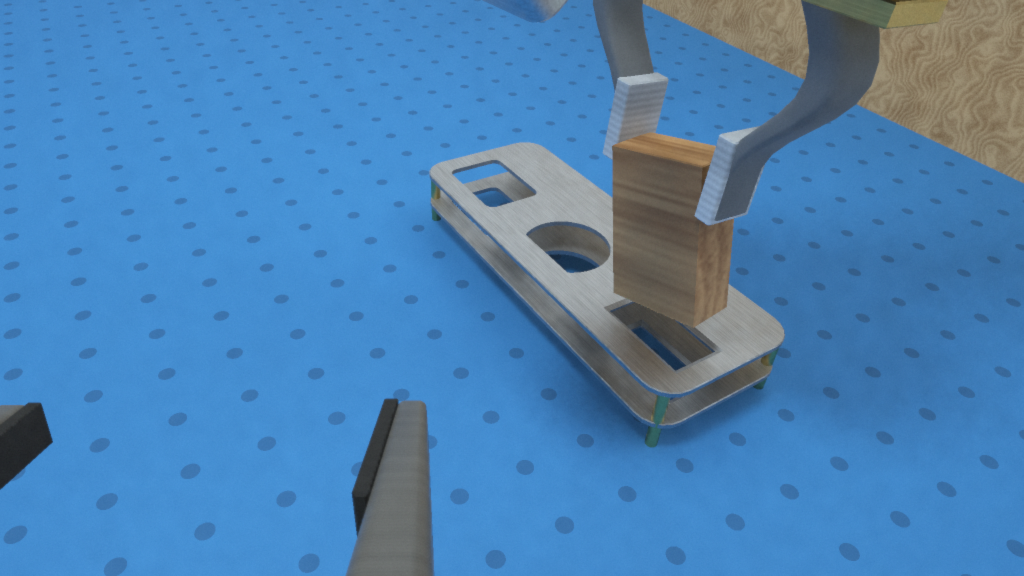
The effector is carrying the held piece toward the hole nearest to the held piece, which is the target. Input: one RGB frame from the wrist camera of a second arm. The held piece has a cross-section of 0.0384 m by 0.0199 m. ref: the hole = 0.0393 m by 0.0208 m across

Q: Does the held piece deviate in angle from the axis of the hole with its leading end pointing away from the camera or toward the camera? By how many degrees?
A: toward, 8 degrees

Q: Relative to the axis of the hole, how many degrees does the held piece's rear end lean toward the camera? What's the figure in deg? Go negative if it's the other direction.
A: -8

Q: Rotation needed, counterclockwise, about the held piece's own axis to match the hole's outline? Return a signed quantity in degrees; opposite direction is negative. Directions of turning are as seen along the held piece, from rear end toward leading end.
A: -8

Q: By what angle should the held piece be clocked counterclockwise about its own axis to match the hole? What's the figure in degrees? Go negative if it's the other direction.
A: -8

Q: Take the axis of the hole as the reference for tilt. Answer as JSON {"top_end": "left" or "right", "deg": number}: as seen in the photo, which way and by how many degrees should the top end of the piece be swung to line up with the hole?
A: {"top_end": "right", "deg": 10}

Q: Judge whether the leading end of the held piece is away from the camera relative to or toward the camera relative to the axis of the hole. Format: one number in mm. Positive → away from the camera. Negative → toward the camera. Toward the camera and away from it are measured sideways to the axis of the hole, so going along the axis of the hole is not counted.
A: 0.1

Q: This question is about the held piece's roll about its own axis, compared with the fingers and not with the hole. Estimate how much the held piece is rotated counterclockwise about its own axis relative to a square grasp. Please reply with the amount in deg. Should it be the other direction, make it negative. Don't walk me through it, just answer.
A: 8

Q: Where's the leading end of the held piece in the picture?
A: [668, 300]

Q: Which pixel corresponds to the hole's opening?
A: [661, 328]

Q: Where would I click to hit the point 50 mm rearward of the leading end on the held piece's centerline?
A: [672, 176]

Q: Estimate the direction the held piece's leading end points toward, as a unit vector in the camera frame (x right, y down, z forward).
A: [0.08, 0.88, 0.48]

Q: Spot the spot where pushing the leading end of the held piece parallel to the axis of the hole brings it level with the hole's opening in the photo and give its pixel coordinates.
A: [661, 328]

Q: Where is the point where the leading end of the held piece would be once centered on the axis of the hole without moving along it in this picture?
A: [668, 300]

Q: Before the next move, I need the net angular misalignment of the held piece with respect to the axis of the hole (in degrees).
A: 13 degrees
